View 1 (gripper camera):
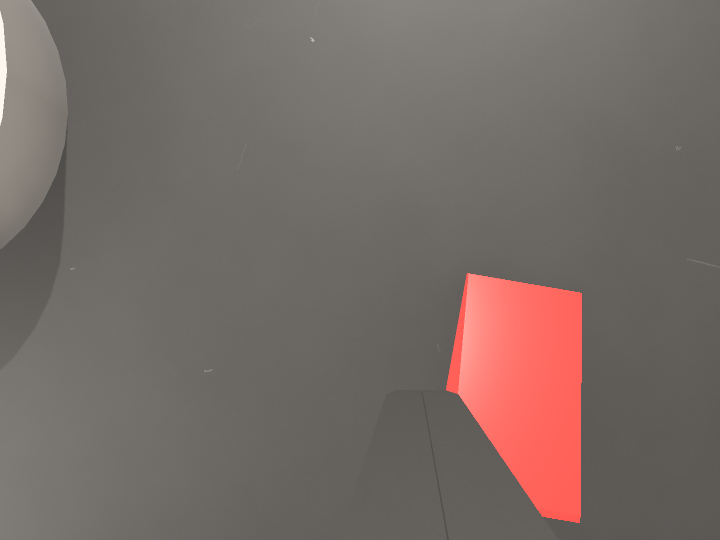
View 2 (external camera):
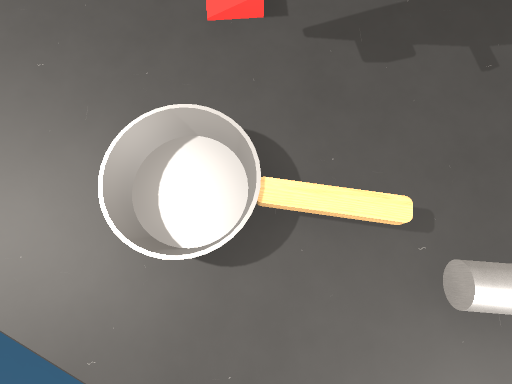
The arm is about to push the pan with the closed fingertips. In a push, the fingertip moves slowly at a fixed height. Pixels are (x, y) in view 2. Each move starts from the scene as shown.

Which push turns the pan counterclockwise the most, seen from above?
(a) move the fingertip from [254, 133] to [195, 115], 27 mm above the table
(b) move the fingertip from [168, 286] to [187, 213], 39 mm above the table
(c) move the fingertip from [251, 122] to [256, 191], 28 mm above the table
(a)
